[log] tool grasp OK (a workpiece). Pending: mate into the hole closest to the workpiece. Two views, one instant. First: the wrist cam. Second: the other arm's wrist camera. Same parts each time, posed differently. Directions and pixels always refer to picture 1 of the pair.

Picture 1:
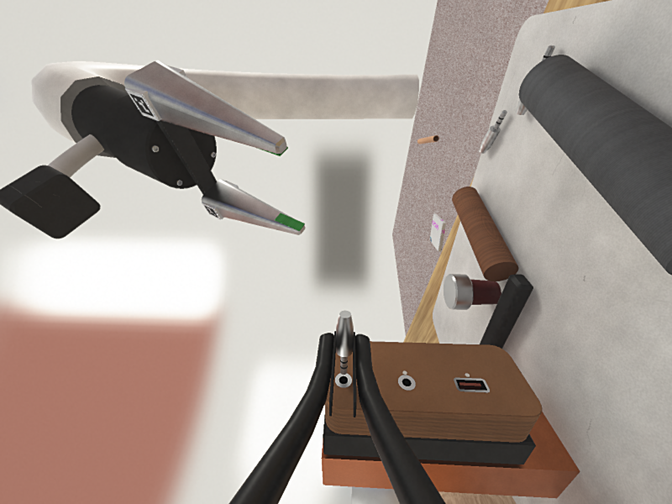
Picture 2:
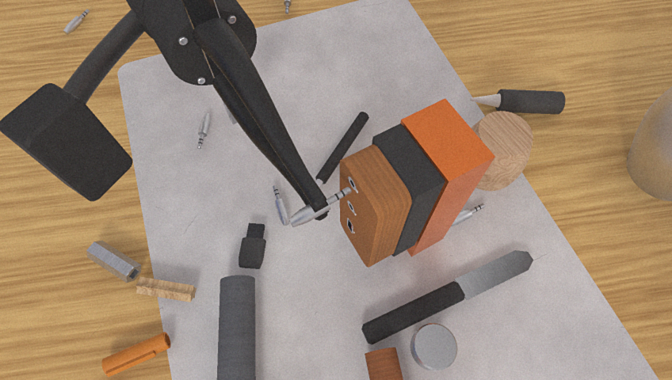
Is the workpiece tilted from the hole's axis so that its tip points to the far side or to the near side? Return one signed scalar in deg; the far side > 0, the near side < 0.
-3
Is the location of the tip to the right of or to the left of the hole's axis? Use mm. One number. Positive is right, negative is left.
+0.1
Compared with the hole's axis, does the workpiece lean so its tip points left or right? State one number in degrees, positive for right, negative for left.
-1
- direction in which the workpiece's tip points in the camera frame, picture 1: [-0.01, 0.90, 0.43]

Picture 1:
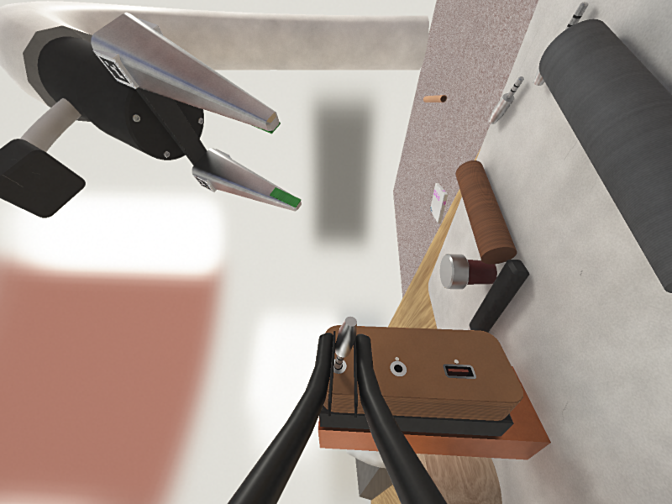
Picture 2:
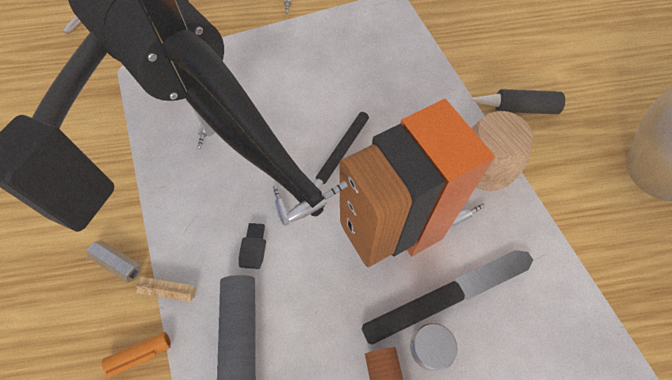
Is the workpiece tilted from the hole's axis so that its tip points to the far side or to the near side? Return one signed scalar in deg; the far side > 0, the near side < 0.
0
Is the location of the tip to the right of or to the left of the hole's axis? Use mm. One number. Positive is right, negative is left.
-0.4
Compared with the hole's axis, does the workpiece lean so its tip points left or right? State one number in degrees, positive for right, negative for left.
-9
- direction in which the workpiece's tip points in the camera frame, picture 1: [-0.16, 0.79, 0.60]

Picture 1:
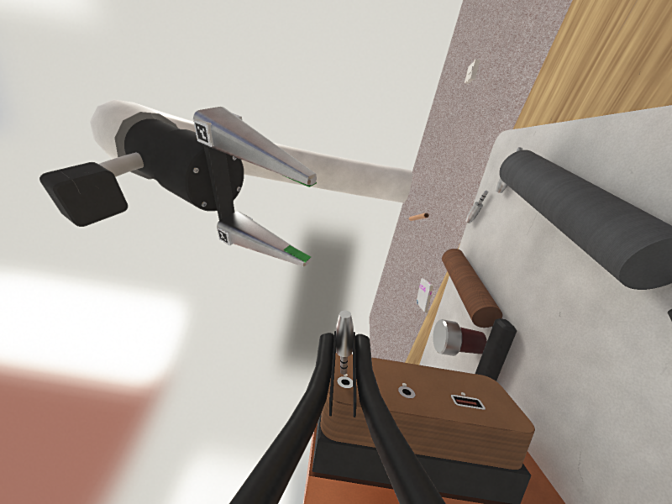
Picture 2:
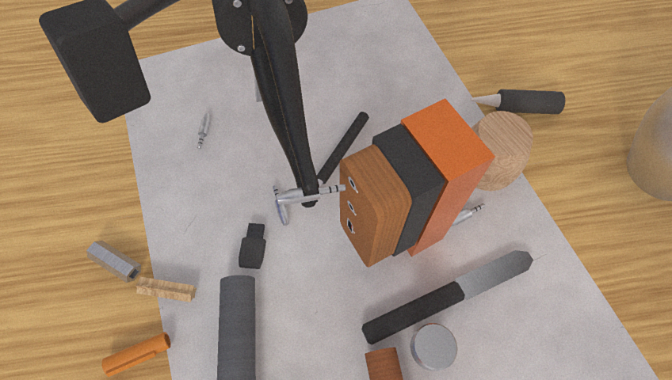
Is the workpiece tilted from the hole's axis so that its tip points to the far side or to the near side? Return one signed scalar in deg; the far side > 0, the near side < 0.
+15
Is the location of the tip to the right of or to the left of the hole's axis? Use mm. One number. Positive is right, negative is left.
-1.7
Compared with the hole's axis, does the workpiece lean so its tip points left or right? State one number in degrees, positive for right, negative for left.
+6
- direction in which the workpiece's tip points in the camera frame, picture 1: [-0.01, 0.90, 0.43]
